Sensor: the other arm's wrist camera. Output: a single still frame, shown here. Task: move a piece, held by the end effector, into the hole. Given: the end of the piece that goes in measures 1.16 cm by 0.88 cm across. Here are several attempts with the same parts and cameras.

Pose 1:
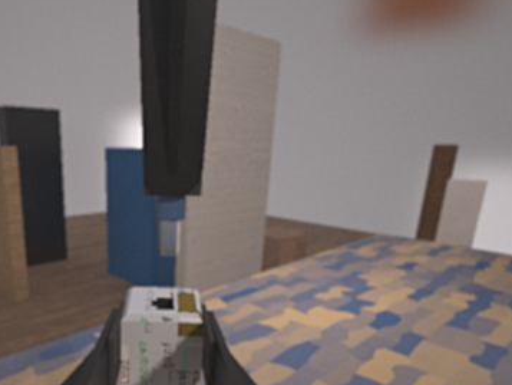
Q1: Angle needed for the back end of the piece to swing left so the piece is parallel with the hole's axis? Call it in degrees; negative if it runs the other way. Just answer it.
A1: 0
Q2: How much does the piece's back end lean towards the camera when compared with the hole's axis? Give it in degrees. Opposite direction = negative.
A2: -3
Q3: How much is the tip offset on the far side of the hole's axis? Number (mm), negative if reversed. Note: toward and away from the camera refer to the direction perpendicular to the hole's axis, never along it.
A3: 0.0

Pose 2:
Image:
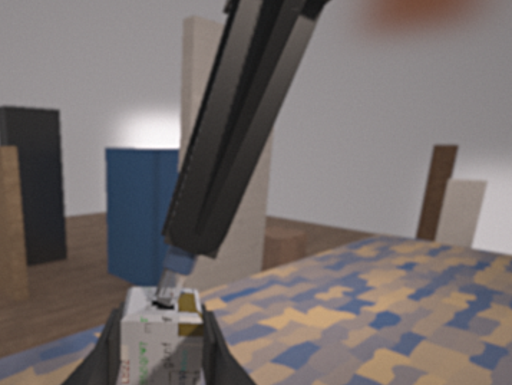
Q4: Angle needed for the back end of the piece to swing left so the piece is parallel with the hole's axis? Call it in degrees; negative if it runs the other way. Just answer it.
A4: 18
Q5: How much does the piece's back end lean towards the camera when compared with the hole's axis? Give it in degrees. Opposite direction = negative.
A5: -6
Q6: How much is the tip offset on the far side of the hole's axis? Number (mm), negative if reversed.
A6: -1.6

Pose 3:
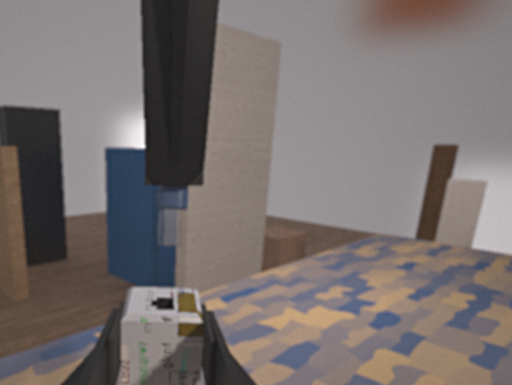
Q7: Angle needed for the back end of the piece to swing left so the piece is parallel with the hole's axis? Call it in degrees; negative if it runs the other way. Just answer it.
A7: 0
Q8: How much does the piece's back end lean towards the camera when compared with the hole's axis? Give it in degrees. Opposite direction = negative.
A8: -14
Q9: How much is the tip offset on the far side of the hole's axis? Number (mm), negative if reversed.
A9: -3.8

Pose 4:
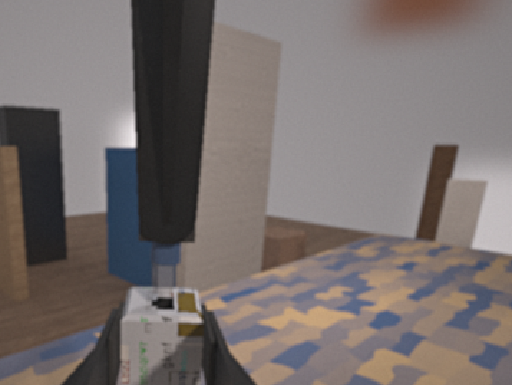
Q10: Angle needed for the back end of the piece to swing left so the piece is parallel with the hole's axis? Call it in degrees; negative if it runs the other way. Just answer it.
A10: 0
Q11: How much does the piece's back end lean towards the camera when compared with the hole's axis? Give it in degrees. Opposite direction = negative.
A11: 0
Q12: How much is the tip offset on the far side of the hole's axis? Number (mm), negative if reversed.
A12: -0.3

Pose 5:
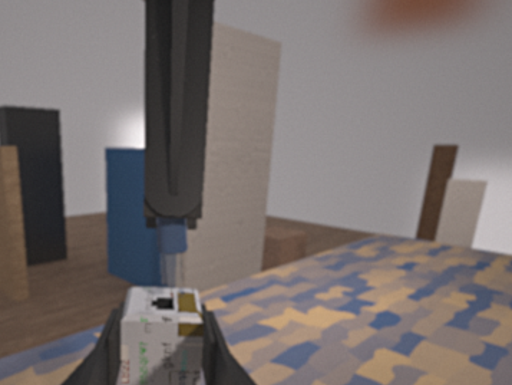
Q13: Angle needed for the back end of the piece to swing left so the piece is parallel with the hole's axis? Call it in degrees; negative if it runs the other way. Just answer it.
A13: -5
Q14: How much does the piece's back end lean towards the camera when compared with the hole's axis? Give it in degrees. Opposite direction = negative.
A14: -1

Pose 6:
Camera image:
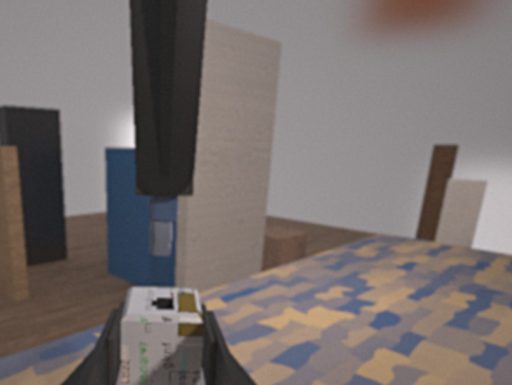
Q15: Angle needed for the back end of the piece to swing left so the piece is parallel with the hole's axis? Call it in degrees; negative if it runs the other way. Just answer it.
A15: 0
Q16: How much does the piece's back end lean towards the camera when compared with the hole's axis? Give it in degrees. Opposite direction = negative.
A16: -1
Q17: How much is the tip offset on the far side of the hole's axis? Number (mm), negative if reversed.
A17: 2.9

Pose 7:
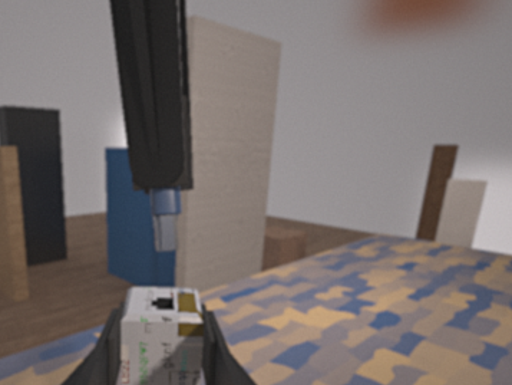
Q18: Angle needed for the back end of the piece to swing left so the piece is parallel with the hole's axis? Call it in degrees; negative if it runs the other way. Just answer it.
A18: -6
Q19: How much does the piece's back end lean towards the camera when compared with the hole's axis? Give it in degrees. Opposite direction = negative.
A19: -15
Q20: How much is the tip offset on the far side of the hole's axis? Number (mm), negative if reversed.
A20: 1.4

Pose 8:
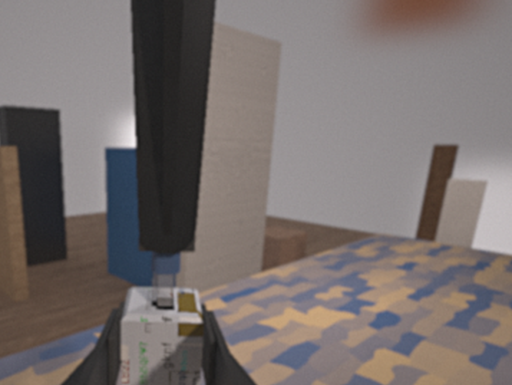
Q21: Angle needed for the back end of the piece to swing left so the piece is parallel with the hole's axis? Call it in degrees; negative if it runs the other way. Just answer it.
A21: 0
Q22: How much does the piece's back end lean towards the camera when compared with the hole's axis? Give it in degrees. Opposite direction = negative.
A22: 0
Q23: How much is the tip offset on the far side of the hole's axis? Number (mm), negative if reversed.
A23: 0.0
